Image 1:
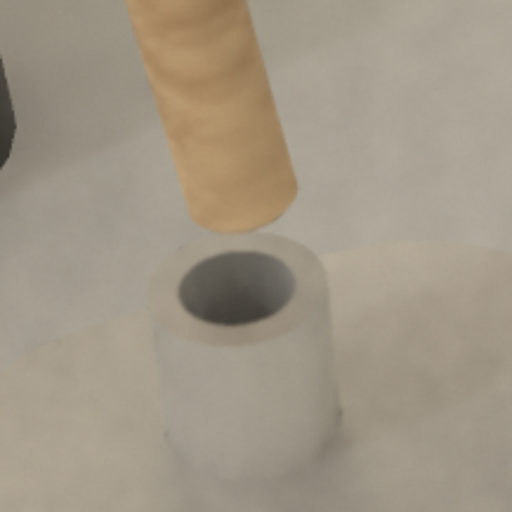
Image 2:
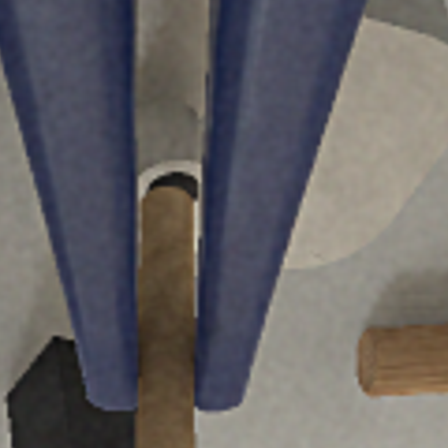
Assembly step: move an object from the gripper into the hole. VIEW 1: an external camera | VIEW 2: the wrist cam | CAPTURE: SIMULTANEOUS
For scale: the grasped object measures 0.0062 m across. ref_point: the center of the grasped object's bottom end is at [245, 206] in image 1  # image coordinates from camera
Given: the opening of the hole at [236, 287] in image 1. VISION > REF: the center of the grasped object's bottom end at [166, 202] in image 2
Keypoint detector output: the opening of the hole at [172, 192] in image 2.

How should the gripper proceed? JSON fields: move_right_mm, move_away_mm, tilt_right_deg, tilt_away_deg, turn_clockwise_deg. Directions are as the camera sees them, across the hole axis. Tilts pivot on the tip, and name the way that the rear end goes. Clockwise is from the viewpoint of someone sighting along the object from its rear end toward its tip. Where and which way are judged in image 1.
{"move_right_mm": -1.0, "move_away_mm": -2.5, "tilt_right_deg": 8, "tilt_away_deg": -5, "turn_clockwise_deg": 0}
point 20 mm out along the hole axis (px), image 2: [200, 326]
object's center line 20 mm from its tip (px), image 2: [166, 347]
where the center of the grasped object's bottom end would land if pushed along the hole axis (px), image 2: [161, 179]
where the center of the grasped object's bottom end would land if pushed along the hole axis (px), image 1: [251, 257]
